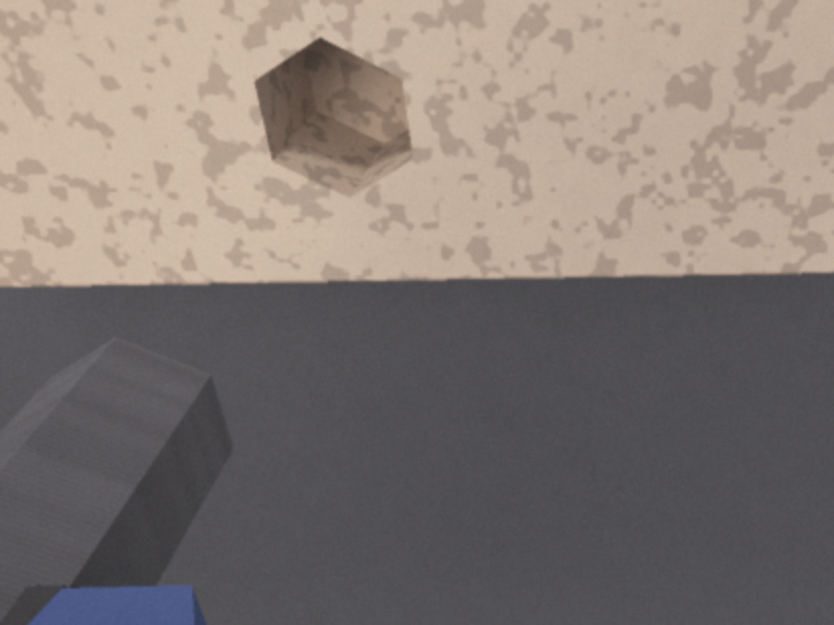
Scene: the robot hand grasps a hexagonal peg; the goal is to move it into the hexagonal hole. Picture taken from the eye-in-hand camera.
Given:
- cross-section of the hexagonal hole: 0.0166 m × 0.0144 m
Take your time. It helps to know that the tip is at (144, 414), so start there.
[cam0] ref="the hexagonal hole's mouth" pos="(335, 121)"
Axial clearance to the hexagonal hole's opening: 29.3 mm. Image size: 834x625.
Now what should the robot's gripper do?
Move the hexagonal peg 10.2 mm right and 14.4 mm up in the image. Then guide it straight in.

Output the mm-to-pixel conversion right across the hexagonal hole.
10.1

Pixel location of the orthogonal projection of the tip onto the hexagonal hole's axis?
(230, 254)

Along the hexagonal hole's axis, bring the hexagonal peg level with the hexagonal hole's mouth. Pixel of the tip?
(262, 251)
